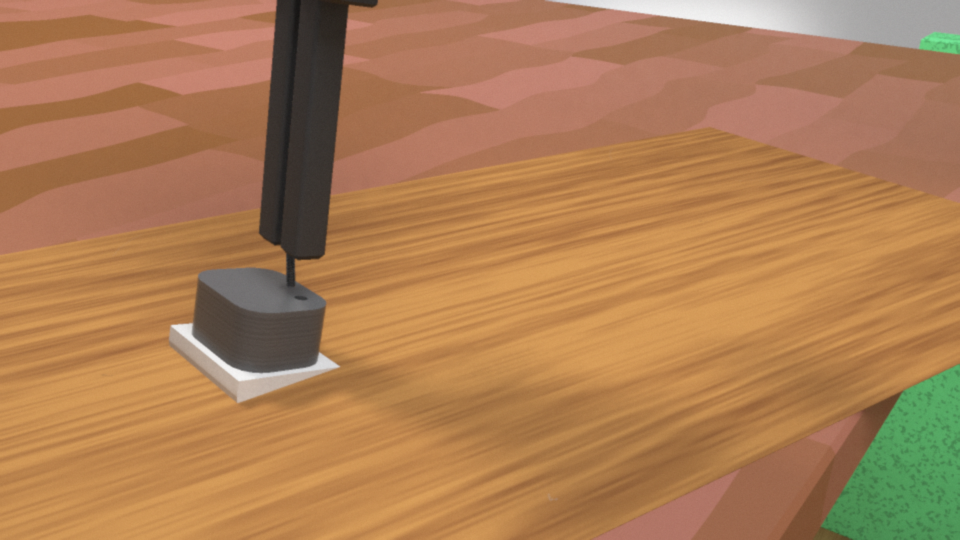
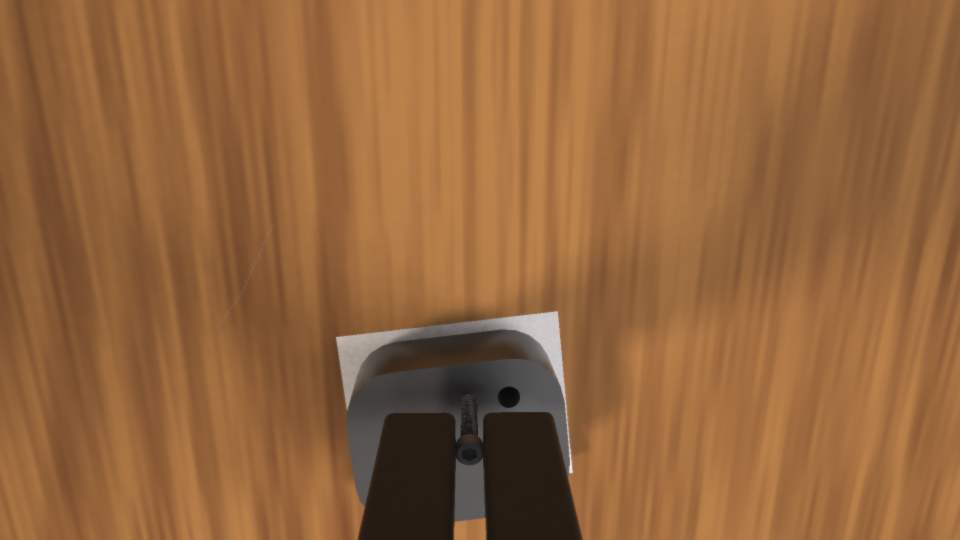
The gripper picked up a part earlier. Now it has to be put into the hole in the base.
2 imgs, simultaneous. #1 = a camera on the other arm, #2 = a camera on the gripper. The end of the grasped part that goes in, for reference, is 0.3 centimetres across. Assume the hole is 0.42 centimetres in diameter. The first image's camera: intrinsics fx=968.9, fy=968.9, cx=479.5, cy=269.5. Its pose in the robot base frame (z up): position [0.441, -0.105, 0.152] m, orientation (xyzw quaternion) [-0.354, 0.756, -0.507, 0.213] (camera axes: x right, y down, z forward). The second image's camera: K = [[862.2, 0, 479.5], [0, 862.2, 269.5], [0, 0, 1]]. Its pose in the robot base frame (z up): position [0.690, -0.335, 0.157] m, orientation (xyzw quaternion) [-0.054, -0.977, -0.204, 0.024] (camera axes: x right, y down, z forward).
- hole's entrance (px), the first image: (300, 298)
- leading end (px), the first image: (290, 286)
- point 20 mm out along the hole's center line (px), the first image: (309, 237)
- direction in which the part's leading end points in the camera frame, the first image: [-0.05, 0.95, 0.32]
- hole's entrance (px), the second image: (508, 397)
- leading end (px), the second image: (469, 401)
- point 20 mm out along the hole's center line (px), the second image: (519, 440)
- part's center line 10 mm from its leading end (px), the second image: (469, 429)
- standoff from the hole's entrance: 1 mm
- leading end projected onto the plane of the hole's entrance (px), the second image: (468, 398)
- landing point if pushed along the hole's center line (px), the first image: (290, 290)
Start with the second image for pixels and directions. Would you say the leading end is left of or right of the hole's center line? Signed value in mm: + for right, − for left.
-7
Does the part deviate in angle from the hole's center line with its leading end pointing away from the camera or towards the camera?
towards
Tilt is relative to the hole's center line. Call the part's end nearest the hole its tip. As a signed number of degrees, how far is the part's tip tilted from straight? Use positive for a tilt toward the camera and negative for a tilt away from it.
+7.6°
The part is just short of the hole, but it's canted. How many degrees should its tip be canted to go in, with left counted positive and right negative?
+3.2°
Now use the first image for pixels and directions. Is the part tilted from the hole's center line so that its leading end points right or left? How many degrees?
8.0° right
